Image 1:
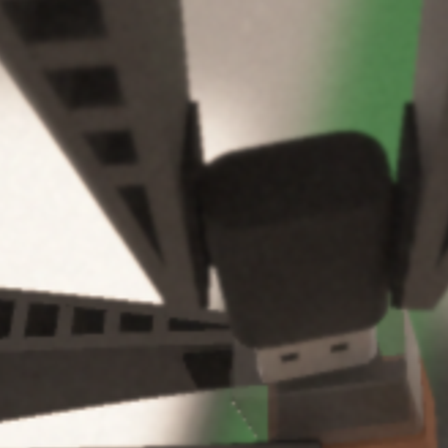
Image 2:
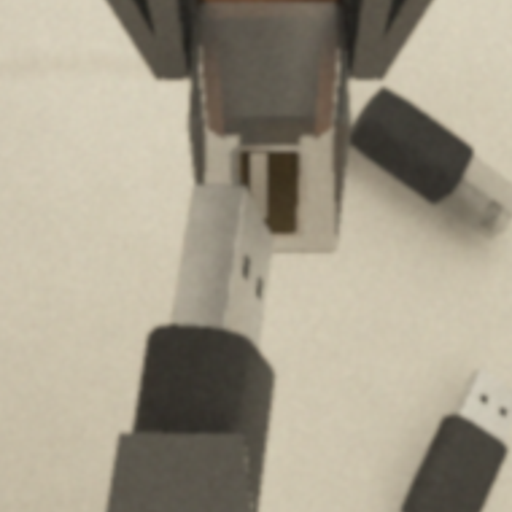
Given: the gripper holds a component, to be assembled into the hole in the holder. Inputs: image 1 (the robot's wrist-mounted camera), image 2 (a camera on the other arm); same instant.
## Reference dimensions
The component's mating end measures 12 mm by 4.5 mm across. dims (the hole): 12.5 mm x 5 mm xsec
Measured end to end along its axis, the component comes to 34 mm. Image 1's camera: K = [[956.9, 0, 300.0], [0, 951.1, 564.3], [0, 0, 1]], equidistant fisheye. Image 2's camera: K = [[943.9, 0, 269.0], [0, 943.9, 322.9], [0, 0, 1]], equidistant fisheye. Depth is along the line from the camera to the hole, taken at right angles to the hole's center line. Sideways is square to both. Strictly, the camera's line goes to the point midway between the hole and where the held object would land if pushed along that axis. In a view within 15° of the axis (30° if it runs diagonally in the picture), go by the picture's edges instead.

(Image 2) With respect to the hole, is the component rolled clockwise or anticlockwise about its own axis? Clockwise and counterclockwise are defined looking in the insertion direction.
anticlockwise
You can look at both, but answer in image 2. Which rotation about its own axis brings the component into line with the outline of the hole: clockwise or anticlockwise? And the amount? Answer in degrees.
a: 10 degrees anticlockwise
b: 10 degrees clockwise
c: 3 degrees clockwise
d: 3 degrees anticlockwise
b
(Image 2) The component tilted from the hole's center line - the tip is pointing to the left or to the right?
right
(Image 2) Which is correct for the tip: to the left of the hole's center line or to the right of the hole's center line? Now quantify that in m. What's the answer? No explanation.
0.003 m left
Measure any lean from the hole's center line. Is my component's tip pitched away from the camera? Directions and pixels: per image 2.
No.
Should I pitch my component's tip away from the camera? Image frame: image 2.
Yes.
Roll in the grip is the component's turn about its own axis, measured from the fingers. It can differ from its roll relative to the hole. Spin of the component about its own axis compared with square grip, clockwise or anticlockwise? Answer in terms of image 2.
anticlockwise
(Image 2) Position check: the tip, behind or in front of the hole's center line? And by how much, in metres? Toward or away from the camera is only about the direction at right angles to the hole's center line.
0.000 m
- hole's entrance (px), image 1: (315, 343)
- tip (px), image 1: (312, 356)
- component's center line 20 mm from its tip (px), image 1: (303, 266)
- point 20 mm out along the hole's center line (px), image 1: (265, 237)
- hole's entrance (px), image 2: (269, 194)
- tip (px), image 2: (235, 212)
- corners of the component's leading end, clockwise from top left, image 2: (191, 182), (246, 184), (274, 239), (226, 237)
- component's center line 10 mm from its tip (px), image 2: (219, 326)
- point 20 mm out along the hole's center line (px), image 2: (269, 414)
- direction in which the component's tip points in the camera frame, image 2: [0.12, -0.96, 0.26]
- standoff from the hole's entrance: 0.002 m
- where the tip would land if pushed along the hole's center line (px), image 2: (236, 195)
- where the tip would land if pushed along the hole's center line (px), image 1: (316, 364)
